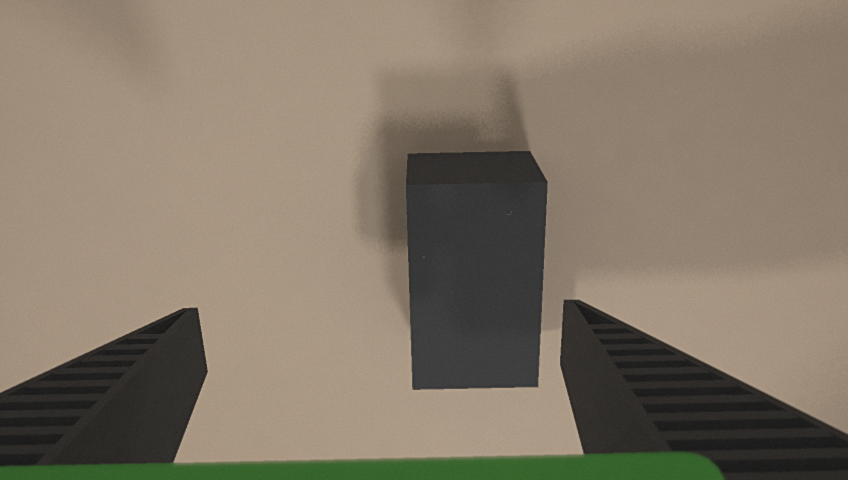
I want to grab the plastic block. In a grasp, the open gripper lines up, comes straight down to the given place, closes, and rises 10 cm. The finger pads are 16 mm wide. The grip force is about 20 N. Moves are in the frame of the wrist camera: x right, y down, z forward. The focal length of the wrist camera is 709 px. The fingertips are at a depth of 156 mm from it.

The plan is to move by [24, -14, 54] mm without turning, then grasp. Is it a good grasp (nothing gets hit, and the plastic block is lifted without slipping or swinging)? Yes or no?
Yes
